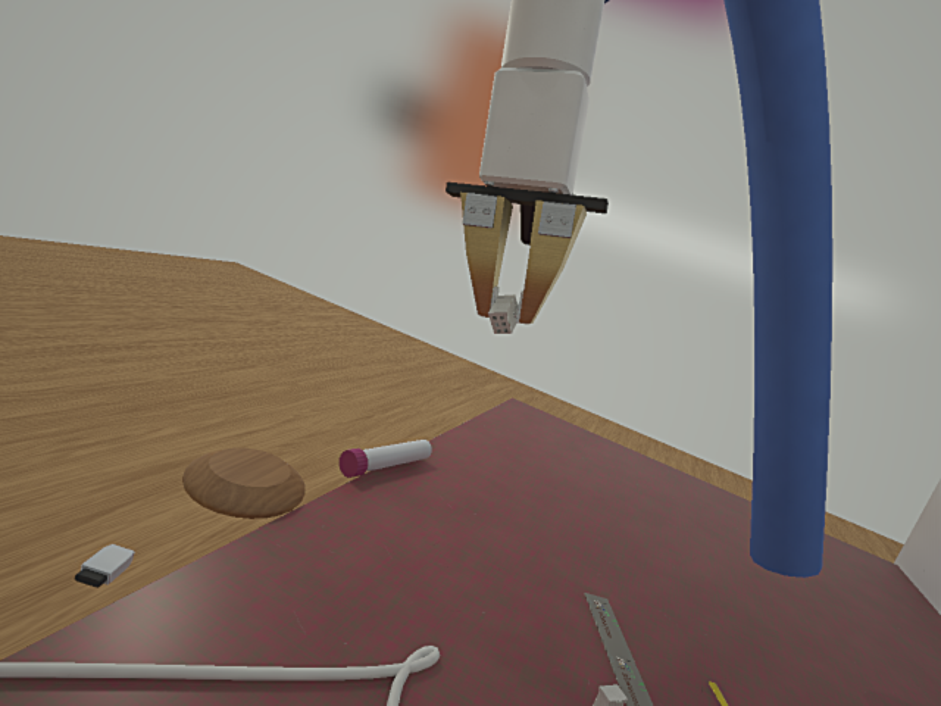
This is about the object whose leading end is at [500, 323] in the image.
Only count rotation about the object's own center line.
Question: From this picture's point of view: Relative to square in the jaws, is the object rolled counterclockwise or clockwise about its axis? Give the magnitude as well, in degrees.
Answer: Counterclockwise, 16 degrees
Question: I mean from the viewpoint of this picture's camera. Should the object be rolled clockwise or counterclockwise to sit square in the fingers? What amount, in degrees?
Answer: Clockwise, 16 degrees
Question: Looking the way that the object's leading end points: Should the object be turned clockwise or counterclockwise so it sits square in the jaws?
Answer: Counterclockwise
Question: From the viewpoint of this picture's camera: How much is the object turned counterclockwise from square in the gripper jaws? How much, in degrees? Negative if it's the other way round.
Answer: 16
